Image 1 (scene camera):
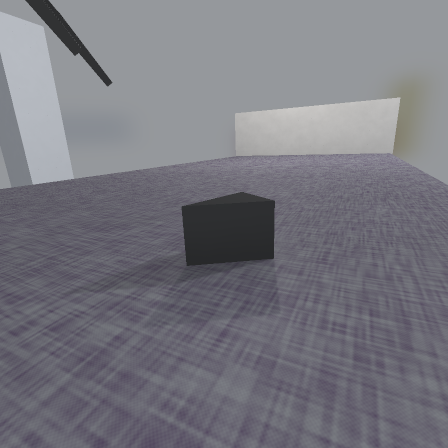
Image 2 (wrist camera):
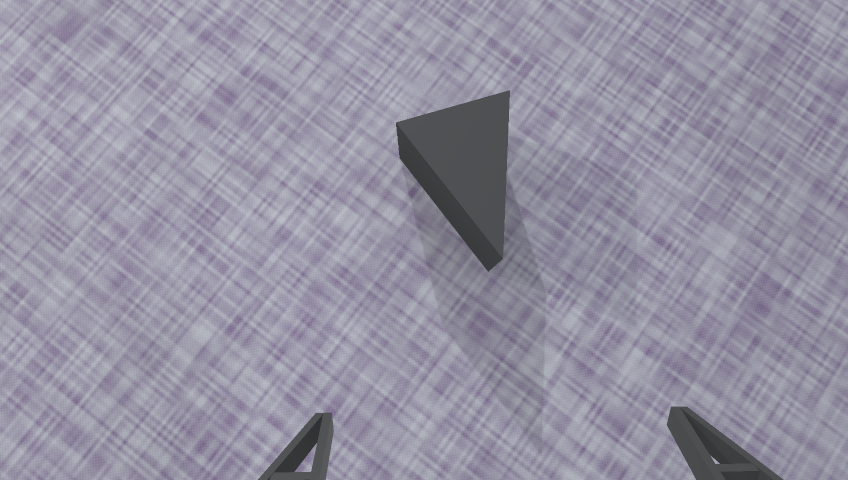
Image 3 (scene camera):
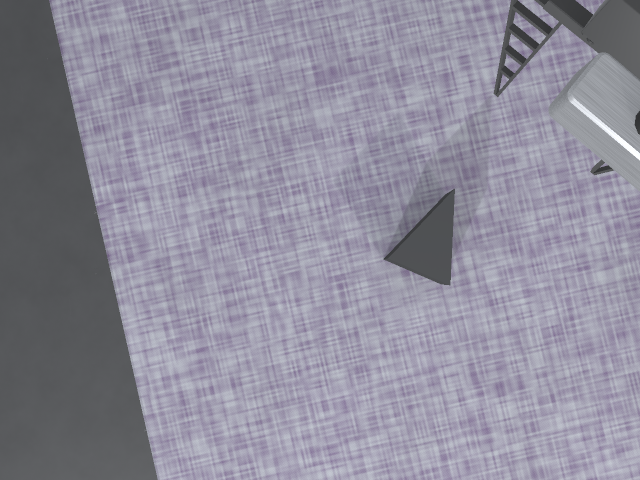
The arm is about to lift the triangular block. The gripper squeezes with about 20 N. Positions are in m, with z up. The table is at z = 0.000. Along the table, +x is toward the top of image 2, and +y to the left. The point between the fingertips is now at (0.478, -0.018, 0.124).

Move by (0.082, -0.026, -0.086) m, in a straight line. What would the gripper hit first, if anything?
The triangular block
